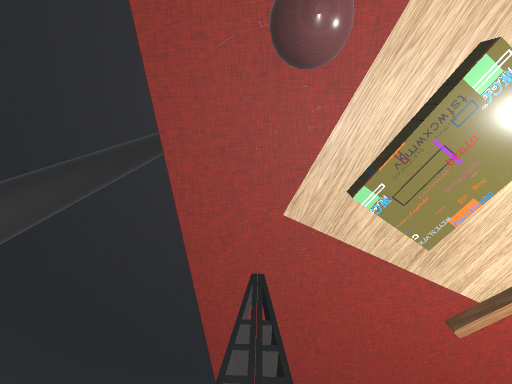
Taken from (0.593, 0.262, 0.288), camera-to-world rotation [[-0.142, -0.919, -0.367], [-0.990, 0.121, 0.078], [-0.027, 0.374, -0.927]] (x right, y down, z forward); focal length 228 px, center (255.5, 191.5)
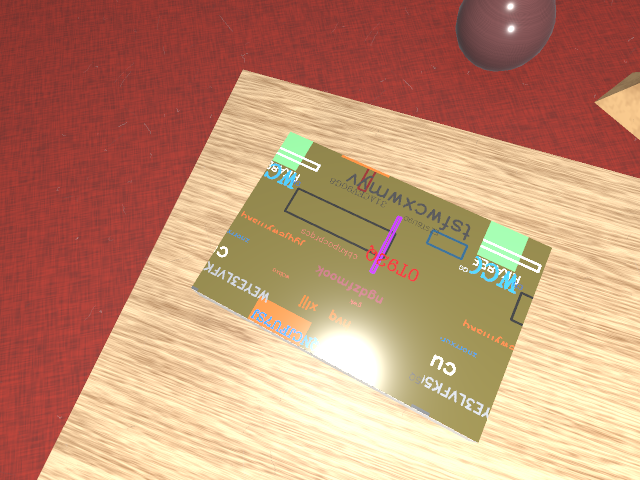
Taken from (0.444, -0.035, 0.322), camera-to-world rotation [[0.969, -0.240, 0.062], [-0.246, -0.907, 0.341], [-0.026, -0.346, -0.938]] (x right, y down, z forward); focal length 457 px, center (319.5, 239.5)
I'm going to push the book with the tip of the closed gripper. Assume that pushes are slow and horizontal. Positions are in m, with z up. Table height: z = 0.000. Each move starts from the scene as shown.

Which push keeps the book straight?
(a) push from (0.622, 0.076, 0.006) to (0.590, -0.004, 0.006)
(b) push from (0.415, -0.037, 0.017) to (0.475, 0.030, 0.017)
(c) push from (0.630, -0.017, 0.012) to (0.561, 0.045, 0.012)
(b)

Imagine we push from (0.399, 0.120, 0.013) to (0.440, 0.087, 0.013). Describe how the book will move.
It slides along with almost no turn.

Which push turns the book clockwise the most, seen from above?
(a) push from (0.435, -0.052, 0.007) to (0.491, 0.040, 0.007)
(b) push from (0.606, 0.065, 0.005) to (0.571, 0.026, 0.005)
(b)

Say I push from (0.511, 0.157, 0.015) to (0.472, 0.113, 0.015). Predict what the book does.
It slides, and turns counterclockwise by about 15° (seen from above).

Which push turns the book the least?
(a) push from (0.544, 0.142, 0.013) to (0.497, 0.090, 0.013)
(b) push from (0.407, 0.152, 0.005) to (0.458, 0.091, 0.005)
(b)

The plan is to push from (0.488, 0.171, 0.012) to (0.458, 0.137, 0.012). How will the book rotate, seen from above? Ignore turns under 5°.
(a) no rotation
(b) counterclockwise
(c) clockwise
b
